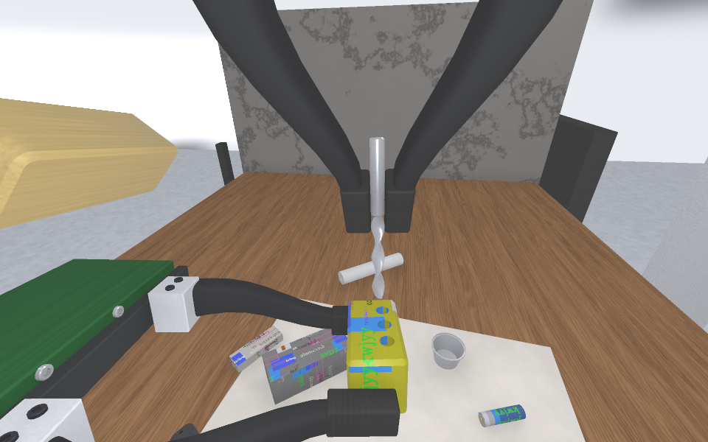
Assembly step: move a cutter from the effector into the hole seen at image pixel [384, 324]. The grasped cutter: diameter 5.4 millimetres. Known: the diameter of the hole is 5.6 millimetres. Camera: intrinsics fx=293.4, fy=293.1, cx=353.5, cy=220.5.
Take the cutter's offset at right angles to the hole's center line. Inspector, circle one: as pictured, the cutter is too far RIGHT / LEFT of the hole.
Left

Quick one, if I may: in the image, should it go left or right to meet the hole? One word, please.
right

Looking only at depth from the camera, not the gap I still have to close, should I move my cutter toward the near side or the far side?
Toward the near side.
